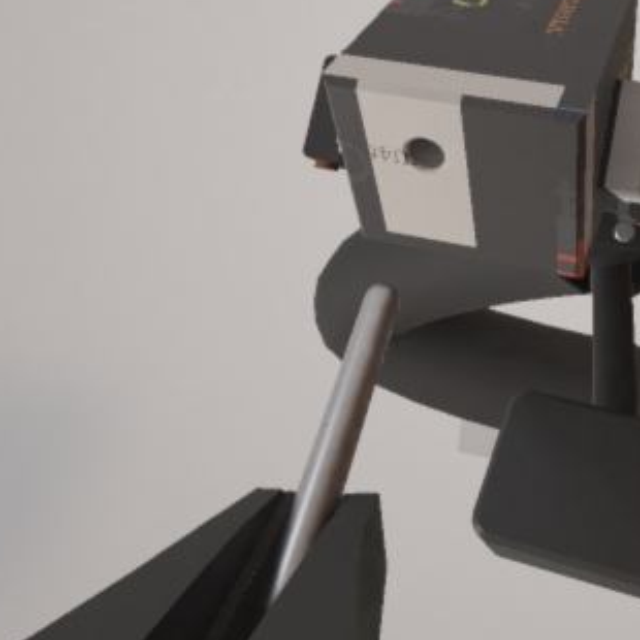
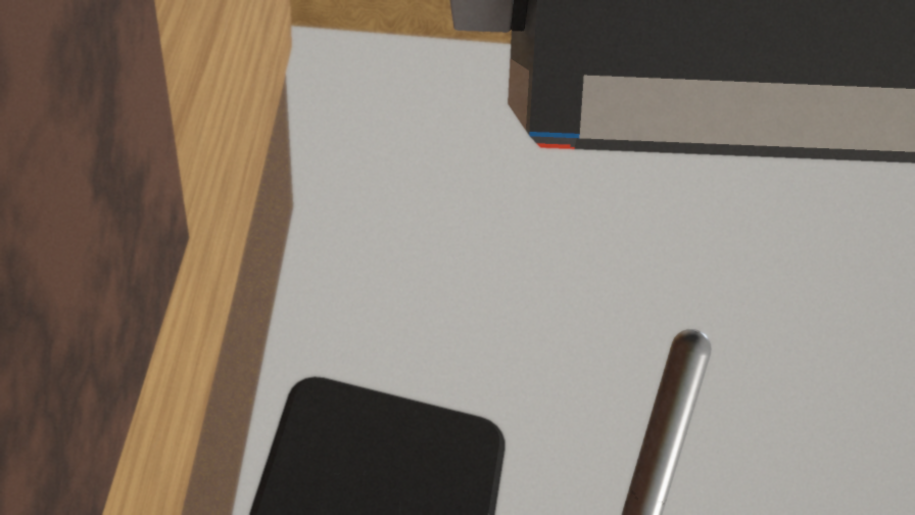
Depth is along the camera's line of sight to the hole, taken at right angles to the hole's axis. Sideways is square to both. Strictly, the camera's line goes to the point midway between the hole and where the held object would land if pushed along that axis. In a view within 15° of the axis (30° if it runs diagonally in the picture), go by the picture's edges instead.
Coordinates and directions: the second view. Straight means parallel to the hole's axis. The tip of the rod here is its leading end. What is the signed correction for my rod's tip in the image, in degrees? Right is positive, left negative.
-10°
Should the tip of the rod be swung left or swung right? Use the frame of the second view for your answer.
It should be swung left.
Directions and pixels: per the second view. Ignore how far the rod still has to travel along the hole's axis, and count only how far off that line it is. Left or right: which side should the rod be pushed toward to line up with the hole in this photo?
right
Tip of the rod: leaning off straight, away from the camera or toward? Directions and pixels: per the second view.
Away
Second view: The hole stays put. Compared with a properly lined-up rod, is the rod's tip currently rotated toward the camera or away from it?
The tip is rotated 3° away from the camera.
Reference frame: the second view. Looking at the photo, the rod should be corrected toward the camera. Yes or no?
No
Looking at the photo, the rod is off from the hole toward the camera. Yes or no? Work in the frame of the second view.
Yes
